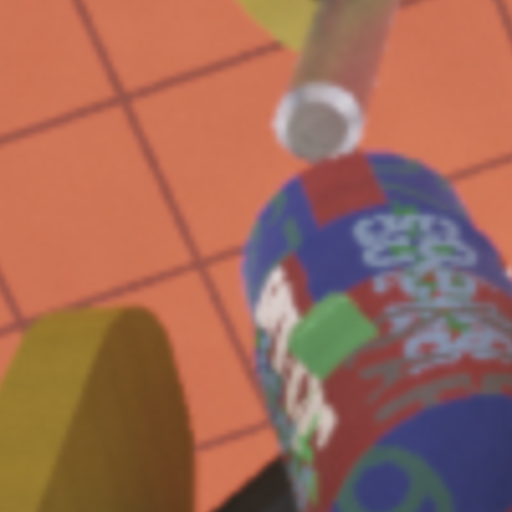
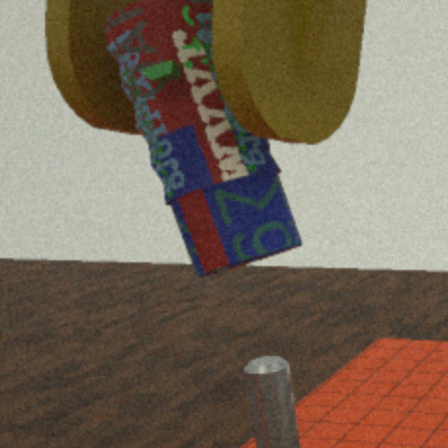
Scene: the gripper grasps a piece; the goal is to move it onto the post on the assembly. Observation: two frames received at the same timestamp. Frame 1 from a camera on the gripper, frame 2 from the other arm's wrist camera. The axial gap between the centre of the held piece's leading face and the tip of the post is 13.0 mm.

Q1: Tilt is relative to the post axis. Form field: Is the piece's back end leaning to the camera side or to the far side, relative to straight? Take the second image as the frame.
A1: The back end leans 12° to the far side.

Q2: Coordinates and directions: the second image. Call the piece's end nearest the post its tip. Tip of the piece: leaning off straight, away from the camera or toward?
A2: Toward

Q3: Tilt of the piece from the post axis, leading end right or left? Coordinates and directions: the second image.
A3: Right

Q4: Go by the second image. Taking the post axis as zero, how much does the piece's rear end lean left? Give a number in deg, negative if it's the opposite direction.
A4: 11

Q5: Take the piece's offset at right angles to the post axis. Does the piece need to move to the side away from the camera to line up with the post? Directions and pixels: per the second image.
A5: No

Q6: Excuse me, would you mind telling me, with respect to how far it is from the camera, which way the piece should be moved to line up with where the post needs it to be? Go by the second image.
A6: Nearer the camera

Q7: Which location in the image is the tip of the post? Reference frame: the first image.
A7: (317, 129)

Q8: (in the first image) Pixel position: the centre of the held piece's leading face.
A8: (358, 256)

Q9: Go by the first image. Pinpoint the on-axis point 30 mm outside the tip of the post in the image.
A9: (248, 331)

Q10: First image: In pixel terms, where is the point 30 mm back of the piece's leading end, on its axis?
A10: (449, 478)

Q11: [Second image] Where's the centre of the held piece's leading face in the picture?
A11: (251, 261)

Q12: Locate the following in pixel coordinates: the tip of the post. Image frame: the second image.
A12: (265, 360)

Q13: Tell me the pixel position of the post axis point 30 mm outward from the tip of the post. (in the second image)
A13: (232, 140)

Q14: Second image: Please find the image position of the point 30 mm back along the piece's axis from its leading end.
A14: (175, 50)

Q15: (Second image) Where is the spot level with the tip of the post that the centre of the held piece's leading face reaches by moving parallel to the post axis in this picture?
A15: (264, 350)

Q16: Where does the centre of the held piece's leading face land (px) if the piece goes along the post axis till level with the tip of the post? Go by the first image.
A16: (379, 175)
